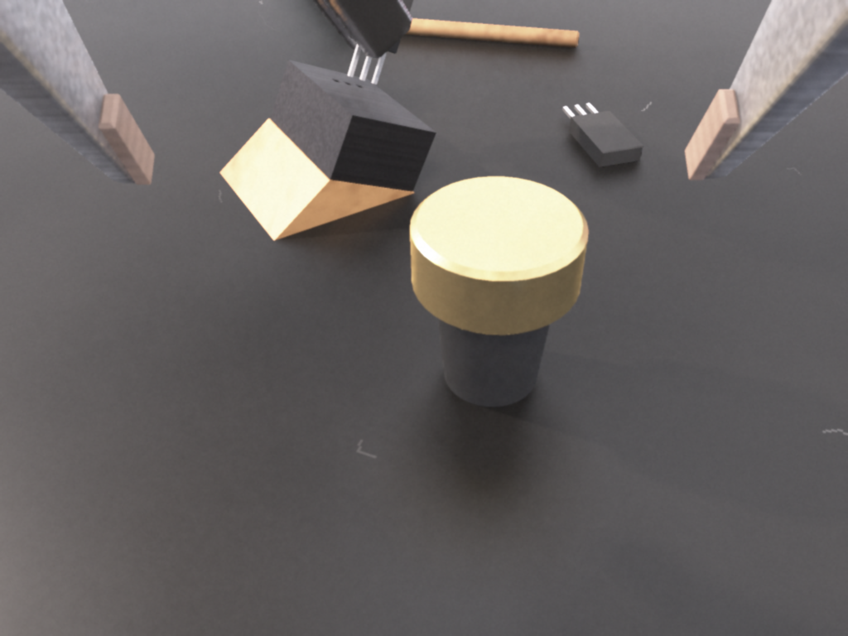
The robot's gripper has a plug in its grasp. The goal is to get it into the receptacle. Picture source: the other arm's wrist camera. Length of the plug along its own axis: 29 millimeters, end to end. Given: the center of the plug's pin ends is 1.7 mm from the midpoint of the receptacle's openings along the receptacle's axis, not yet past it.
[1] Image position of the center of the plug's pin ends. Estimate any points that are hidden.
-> (362, 79)

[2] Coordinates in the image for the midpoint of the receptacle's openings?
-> (348, 83)

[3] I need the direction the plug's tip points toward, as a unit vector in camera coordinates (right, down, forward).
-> [-0.33, 0.88, 0.33]

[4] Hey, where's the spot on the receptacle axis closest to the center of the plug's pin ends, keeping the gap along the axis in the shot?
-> (350, 77)

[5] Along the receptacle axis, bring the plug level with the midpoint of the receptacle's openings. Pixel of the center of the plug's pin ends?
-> (360, 86)

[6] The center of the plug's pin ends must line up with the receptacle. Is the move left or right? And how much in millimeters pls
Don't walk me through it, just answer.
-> Left, 2.9 mm

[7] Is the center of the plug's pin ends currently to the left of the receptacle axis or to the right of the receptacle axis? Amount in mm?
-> Right, 2.9 mm

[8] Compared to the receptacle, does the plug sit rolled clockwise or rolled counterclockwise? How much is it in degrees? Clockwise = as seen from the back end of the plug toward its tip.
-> Clockwise, 7°

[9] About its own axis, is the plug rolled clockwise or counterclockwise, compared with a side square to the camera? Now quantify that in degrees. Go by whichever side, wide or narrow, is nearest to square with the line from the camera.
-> Counterclockwise, 27°

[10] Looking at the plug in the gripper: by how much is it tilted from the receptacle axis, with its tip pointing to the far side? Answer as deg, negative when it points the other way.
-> -6

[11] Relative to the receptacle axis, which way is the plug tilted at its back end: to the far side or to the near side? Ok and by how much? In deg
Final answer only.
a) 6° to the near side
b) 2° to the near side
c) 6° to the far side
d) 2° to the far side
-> c
